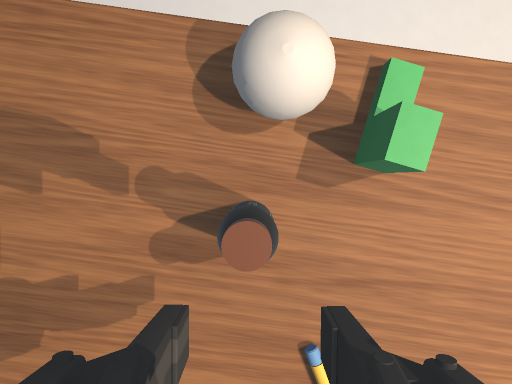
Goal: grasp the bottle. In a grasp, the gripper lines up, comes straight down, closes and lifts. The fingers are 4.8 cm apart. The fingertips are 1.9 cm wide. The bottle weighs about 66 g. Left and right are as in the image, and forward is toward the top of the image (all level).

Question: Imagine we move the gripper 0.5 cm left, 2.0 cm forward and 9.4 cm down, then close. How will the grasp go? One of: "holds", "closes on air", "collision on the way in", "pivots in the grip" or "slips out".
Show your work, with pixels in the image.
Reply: Open fingertips: (209, 234) and (284, 235)
Their height above the table: 6.0 cm
Way in: clear.
The fingers overlap it by 3.1 cm from their tips.
Width at the pads: 3.8 cm
Once gripped, the pads press on it head-on.
Weight: about 66 g
Center of mass: (248, 232), 0.1 cm horizontally from the middle of where it's gripped
The pads can hold that.
Answer: holds

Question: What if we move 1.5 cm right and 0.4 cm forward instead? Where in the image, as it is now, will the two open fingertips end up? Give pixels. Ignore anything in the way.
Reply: (230, 321) and (361, 322)

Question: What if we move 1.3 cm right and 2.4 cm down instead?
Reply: (230, 305) and (340, 306)

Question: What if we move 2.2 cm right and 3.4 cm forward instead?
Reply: (249, 237) and (382, 239)

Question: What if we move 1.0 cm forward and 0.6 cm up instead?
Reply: (186, 310) and (324, 312)

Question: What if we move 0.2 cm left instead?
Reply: (184, 330) and (315, 331)

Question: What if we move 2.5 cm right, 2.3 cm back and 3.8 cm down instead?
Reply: (257, 341) and (357, 342)
